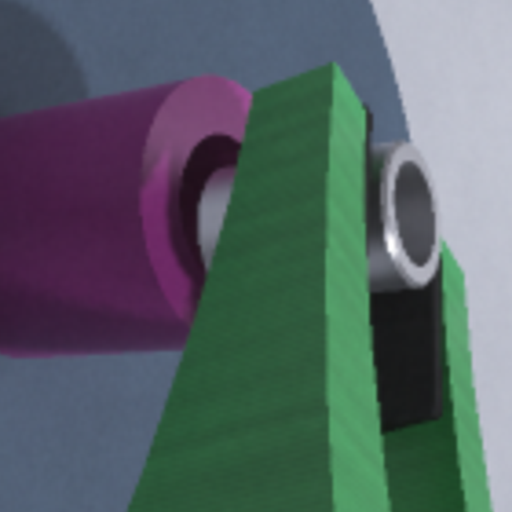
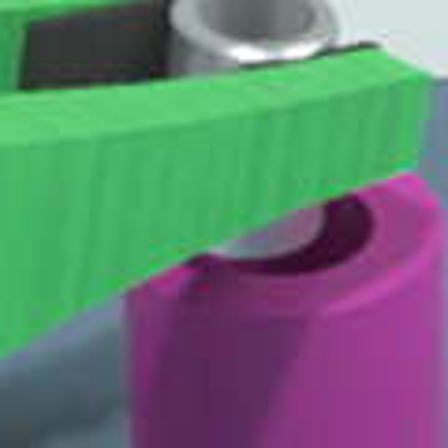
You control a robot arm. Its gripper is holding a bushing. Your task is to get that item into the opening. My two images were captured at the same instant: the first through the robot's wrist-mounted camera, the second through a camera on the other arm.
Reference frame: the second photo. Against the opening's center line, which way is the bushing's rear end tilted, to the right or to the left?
right
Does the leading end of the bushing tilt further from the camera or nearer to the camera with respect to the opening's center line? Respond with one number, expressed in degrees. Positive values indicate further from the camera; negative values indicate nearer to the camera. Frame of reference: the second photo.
-1
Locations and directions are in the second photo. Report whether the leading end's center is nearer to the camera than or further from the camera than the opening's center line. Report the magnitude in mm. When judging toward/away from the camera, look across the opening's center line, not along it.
nearer, 2.5 mm
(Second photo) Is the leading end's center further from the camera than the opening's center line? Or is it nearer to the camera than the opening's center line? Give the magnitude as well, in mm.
nearer, 2.5 mm
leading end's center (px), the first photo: (235, 236)
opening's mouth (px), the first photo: (226, 210)
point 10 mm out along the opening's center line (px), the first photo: (317, 198)
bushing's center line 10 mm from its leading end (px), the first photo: (334, 223)
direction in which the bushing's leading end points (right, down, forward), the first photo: [-0.92, 0.12, 0.37]
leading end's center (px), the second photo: (240, 213)
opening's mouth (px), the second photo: (282, 225)
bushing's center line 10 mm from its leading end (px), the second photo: (249, 101)
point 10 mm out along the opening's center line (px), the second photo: (279, 115)
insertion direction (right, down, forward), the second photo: [0.03, 0.89, 0.46]
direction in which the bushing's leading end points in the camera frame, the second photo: [-0.07, 0.89, 0.45]
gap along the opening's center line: 2.8 mm
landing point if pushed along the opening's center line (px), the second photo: (241, 244)
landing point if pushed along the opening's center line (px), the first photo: (209, 239)
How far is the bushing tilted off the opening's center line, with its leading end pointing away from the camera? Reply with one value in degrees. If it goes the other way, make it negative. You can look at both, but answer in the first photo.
-6
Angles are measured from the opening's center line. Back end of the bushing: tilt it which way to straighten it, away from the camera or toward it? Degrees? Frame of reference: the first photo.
Toward the camera, 6°
